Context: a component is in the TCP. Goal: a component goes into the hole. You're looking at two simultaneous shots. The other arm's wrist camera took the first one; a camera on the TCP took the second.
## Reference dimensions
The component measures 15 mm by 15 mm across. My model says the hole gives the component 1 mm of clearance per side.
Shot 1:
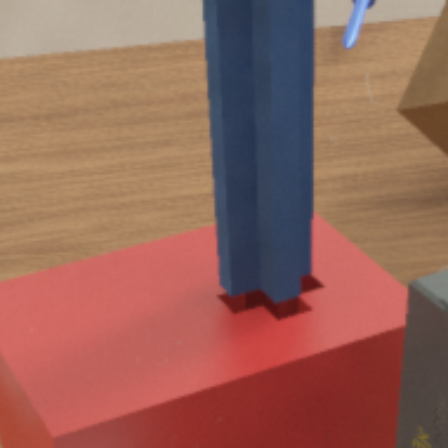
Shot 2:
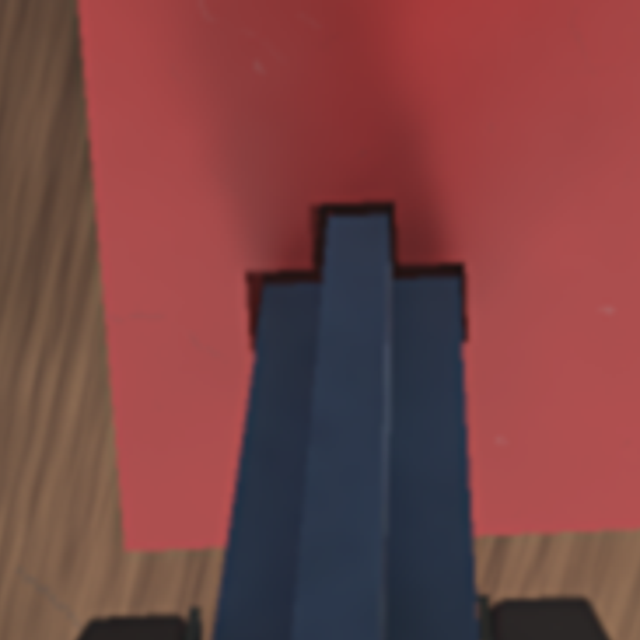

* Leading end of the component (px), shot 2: [363, 309]
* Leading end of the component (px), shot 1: [266, 278]
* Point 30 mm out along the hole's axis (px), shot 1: [267, 108]
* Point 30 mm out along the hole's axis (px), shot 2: [349, 457]
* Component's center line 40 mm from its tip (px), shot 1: [259, 19]
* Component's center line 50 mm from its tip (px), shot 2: [350, 592]
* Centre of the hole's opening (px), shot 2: [357, 307]
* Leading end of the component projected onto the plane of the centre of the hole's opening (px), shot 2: [363, 299]
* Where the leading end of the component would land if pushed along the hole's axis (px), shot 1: [266, 290]
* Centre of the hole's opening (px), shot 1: [271, 291]
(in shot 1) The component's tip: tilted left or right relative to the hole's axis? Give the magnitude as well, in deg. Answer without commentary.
0°
